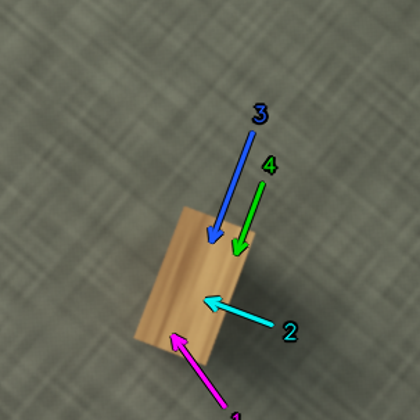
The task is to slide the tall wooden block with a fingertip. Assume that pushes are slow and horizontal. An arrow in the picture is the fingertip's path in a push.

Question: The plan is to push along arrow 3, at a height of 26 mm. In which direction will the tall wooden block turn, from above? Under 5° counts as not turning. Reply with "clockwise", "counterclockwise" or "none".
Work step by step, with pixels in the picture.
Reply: The push goes from (252, 132) to (211, 240).
In the picture, it goes mostly down.
The center of mass is at (192, 290).
The push's line passes through the center of mass.
Pushing down, through the center of mass, slides it with almost no turn.
Answer: none
